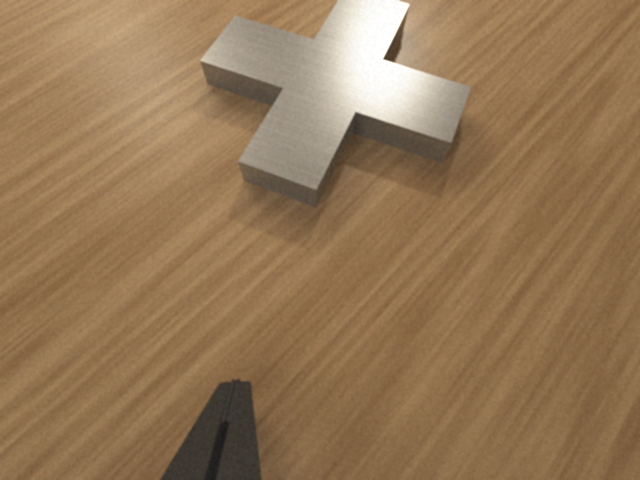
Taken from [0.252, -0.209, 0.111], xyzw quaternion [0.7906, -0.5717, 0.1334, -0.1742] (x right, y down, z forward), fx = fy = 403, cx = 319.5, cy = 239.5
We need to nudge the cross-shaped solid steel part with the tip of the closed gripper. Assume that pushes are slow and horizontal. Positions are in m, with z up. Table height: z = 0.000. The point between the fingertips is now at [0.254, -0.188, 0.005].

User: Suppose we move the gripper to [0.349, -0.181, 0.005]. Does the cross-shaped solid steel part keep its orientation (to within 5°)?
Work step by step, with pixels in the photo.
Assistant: The push goes from [237, 392] to [326, 106].
In the photo, it goes mostly up.
The center of mass is at [333, 85].
The push's line passes through the center of mass.
Pushing up, through the center of mass, slides it with almost no turn.
Answer: Yes.

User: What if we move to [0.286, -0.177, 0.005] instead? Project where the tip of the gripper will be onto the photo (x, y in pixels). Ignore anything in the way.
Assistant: [245, 265]
